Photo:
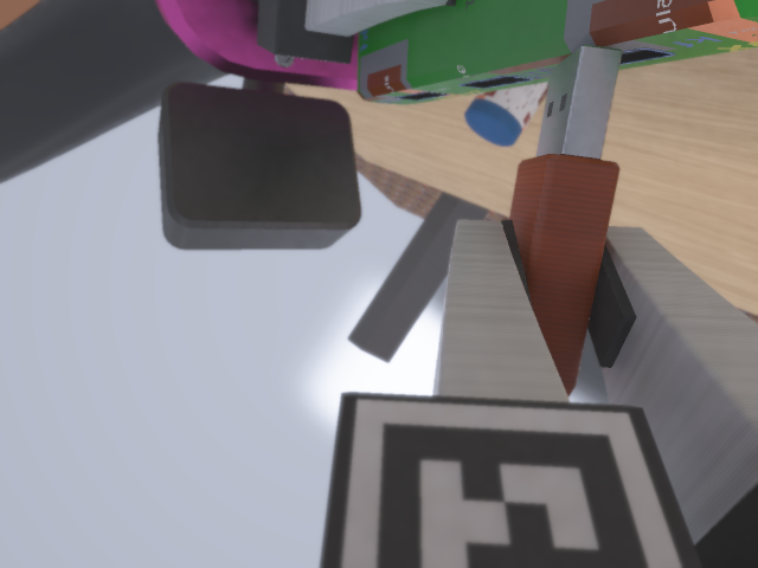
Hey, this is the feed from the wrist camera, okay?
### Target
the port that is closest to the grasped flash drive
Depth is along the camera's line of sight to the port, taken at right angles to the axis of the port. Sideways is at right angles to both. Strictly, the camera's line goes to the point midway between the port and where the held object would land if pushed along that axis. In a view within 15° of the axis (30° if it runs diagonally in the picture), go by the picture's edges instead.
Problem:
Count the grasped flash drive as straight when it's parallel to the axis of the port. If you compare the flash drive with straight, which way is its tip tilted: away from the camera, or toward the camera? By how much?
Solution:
Away from the camera, 4.2 degrees

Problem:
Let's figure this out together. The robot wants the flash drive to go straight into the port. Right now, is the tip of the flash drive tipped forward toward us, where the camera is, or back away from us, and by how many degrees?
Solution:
Back away from us, 4.2 degrees.

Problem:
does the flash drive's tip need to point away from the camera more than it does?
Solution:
no

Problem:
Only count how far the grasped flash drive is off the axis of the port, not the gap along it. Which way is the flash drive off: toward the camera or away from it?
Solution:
Toward the camera, 3.9 mm.

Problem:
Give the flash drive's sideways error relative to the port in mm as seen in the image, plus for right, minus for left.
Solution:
-3.4 mm

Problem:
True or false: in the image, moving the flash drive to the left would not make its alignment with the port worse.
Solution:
False

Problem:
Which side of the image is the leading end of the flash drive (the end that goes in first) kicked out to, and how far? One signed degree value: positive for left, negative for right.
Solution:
-3.9°

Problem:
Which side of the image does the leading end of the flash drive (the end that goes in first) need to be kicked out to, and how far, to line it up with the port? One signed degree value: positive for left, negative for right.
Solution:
3.9°

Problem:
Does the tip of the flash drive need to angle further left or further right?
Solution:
Further left
